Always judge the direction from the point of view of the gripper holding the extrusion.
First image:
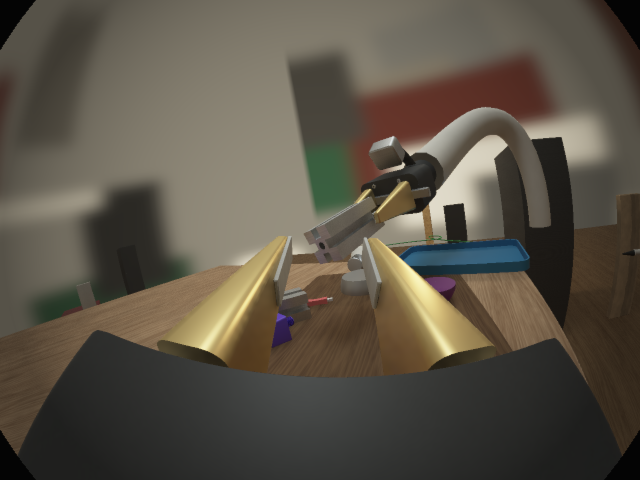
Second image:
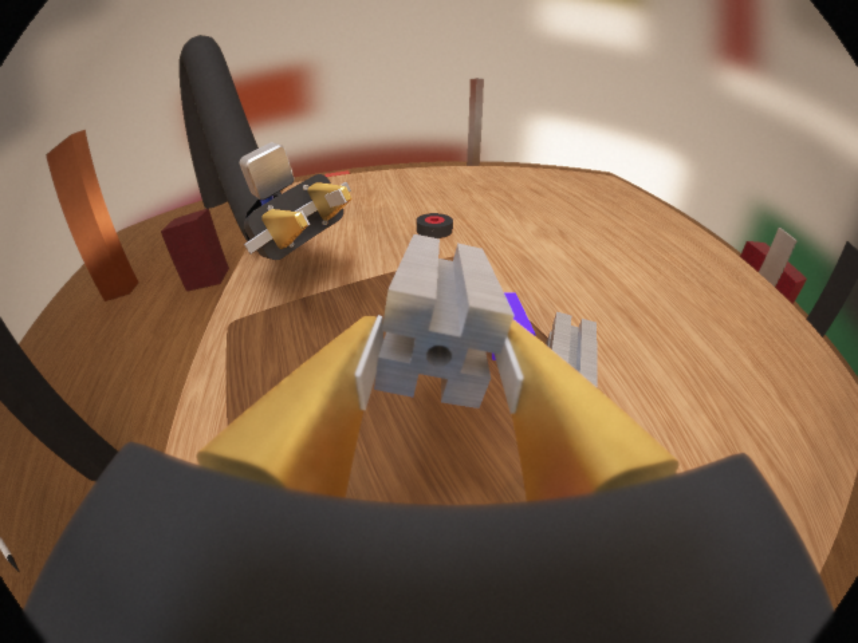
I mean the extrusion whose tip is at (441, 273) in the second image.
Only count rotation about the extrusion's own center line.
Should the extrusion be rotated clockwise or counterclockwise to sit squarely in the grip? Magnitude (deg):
11° counterclockwise
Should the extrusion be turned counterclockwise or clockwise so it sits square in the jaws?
Counterclockwise
